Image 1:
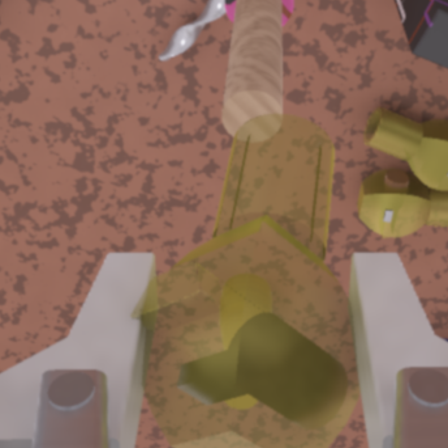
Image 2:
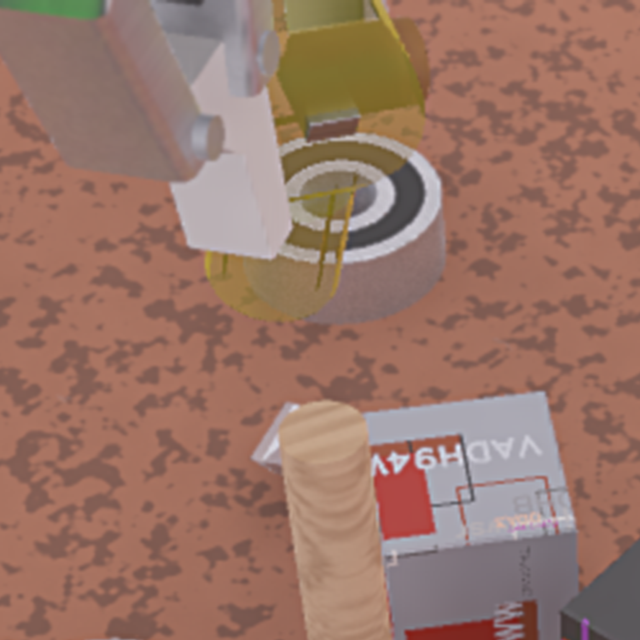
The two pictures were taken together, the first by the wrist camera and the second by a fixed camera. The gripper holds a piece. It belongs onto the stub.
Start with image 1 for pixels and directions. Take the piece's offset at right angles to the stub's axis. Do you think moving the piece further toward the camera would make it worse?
Yes

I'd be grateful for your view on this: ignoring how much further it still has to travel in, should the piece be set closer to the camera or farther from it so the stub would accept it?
farther

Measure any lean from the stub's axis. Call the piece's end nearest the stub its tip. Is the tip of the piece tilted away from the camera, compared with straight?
No

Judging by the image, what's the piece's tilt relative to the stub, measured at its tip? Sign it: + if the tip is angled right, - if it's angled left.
6°
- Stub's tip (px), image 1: (252, 116)
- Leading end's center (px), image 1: (283, 148)
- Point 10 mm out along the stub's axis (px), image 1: (250, 146)
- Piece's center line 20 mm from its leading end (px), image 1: (267, 254)
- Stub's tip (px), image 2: (322, 431)
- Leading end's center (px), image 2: (272, 270)
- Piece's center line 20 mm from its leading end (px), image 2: (288, 162)
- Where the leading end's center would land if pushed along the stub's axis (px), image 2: (289, 392)
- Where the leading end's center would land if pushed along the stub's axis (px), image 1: (283, 86)

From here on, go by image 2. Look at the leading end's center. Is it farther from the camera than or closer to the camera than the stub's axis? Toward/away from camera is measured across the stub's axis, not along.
Farther

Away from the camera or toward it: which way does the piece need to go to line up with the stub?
toward
